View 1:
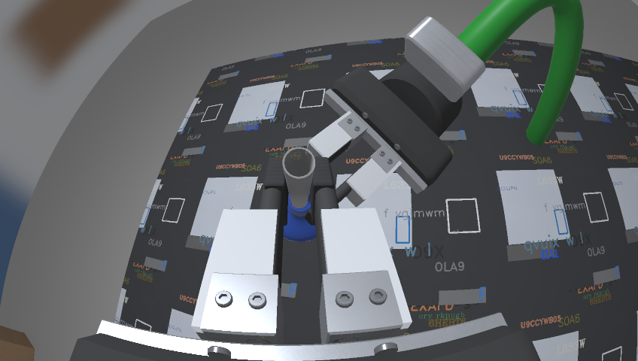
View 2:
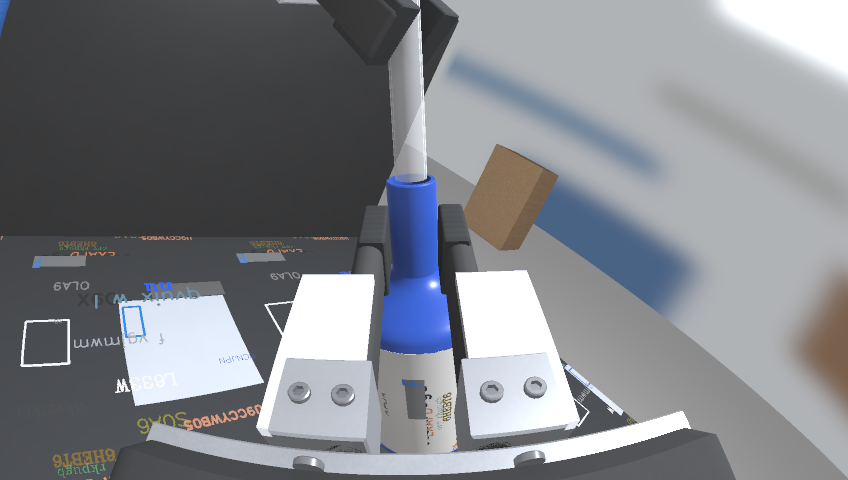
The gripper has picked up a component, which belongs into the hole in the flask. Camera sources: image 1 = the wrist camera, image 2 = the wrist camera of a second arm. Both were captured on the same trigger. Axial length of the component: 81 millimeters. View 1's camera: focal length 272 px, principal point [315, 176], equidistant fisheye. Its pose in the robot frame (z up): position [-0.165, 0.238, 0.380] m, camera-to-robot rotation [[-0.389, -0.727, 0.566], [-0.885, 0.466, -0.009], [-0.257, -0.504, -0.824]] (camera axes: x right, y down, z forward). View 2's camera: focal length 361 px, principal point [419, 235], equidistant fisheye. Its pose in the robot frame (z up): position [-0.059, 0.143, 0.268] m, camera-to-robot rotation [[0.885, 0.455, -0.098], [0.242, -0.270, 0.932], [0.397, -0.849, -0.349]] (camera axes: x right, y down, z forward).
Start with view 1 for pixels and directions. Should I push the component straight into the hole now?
Yes. It's lined up and straight, so push it straight in.
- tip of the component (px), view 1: [299, 200]
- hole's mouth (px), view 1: [300, 199]
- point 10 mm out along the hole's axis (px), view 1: [300, 196]
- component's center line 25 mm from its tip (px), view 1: [299, 193]
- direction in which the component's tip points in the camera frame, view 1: [-0.06, 0.22, 0.97]
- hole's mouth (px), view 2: [410, 179]
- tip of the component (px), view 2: [411, 177]
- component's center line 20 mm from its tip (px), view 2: [407, 114]
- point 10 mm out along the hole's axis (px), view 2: [409, 147]
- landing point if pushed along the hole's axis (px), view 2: [411, 178]
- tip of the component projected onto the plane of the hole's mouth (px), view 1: [299, 200]
